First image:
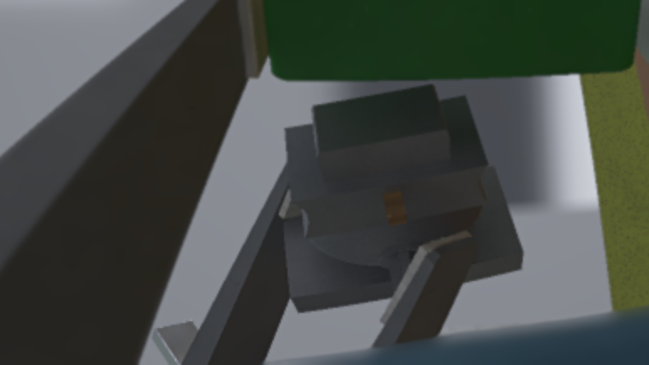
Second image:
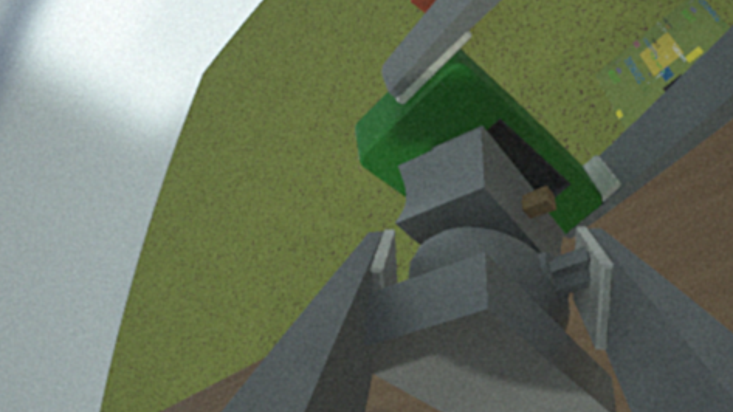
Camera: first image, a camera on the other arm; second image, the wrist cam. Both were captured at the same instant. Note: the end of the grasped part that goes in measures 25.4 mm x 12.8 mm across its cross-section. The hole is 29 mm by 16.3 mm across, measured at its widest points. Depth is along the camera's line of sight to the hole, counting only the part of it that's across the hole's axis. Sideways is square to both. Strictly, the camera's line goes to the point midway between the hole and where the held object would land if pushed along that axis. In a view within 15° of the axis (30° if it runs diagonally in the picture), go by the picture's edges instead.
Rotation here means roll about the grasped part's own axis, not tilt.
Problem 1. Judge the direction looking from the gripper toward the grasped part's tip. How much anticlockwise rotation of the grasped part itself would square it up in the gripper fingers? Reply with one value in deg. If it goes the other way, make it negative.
-31
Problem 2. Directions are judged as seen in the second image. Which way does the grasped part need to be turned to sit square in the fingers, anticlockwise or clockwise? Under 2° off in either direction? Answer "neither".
clockwise
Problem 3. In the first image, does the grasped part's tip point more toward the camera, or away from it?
toward
